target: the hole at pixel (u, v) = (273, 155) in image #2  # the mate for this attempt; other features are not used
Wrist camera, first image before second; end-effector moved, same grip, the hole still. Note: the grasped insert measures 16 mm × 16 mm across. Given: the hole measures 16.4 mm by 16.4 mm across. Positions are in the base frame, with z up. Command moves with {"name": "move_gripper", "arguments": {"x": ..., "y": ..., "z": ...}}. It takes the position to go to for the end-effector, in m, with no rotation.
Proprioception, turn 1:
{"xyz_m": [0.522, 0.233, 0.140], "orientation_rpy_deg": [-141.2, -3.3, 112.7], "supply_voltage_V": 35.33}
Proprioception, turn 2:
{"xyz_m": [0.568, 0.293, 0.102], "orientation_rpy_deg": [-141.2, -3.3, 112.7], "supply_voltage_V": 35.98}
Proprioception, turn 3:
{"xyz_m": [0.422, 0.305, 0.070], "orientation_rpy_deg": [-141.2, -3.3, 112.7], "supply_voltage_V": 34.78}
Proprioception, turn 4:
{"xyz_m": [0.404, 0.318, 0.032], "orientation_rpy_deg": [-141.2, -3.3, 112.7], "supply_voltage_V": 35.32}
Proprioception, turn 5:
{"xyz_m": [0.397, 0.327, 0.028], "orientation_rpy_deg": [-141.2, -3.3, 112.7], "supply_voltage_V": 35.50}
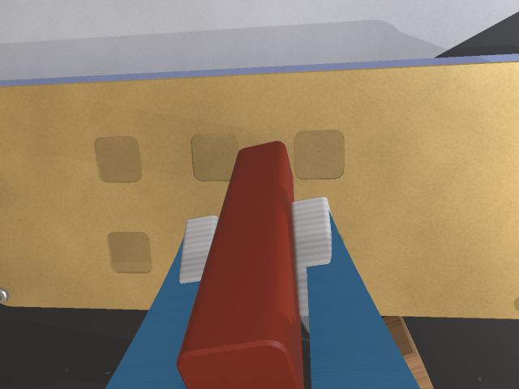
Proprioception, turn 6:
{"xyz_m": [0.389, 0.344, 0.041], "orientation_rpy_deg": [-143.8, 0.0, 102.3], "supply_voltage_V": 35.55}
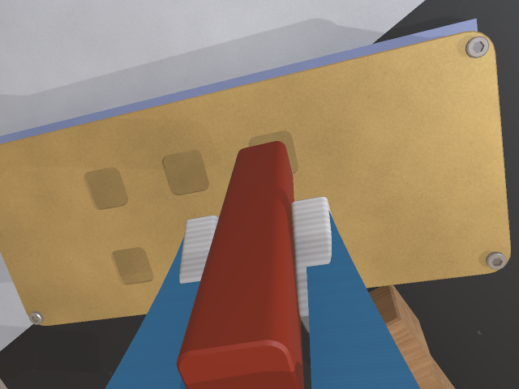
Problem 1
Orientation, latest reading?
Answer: [-143.8, 0.0, 102.3]
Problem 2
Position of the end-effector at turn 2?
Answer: [0.568, 0.293, 0.102]
